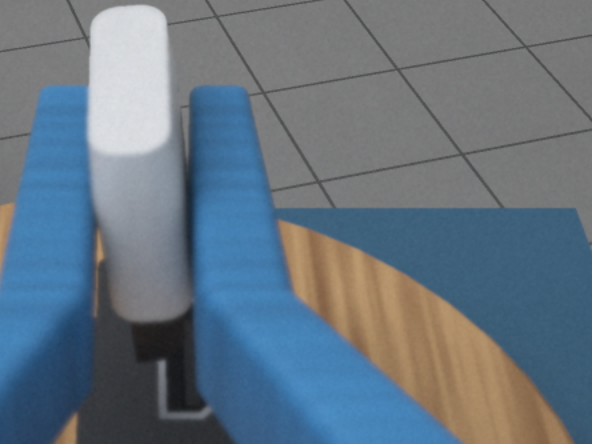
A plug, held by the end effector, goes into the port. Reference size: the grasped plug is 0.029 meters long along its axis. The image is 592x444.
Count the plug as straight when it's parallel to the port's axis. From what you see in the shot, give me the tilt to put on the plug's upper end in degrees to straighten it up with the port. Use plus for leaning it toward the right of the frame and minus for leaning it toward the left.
5°

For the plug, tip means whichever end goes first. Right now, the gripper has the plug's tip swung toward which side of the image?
Right

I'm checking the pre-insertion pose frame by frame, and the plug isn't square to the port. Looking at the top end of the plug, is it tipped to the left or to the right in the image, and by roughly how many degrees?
To the left, about 5°

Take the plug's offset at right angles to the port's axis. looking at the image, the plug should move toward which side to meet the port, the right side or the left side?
the right side

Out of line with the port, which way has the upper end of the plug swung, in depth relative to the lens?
Toward the lens

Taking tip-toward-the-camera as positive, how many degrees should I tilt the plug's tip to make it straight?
9 degrees

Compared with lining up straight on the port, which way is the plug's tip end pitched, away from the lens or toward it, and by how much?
Away from the lens, 9°
